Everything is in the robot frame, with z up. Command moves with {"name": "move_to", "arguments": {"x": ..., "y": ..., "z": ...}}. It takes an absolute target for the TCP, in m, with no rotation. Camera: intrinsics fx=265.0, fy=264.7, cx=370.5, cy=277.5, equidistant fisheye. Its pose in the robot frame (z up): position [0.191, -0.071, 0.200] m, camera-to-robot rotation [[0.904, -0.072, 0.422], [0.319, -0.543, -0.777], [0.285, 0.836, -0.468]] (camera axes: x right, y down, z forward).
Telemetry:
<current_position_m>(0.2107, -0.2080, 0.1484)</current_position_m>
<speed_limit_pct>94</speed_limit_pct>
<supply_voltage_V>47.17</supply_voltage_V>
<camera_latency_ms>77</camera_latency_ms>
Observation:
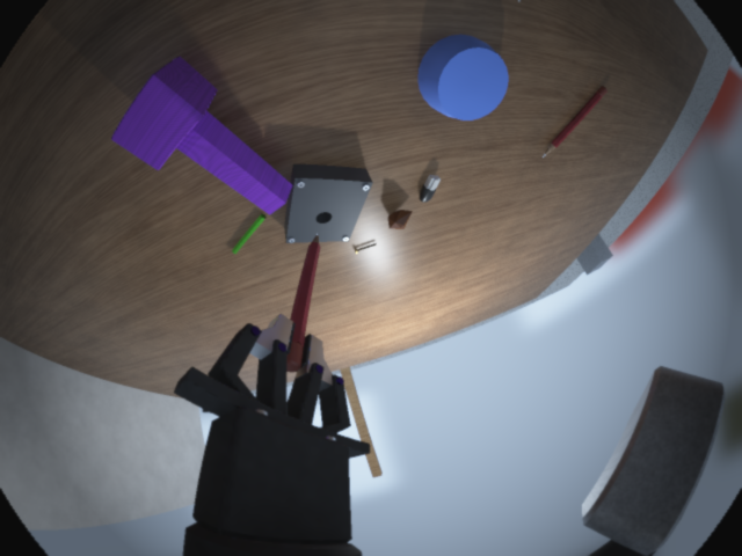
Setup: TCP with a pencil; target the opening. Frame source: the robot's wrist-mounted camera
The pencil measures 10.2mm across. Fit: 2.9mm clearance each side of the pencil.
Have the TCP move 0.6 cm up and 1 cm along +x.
{"name": "move_to", "arguments": {"x": 0.2207, "y": -0.2080, "z": 0.1544}}
